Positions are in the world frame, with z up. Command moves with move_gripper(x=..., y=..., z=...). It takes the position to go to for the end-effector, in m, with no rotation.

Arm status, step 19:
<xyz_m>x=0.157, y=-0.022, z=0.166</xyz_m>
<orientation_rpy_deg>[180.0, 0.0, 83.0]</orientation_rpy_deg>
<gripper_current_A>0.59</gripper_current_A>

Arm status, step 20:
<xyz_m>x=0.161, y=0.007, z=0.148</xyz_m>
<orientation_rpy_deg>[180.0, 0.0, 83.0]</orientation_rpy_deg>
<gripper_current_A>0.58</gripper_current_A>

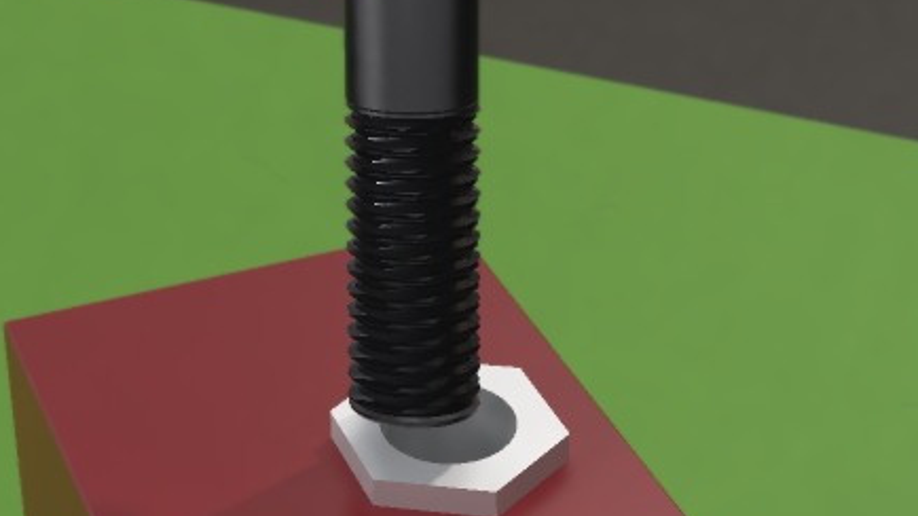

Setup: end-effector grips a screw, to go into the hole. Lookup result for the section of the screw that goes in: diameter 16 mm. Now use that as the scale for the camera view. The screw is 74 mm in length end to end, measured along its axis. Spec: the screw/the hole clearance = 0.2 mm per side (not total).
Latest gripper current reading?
0.58 A
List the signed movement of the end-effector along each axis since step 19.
x=0.004, y=0.029, z=-0.018
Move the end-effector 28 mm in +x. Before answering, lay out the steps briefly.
Now at x=0.161, y=0.007, z=0.148
Move by x=0.028, y=0.000, z=0.000
x: 0.161 + 0.028 = 0.189
y: 0.007 + 0.000 = 0.007
z: 0.148 + 0.000 = 0.148
=> move_gripper(x=0.189, y=0.007, z=0.148)
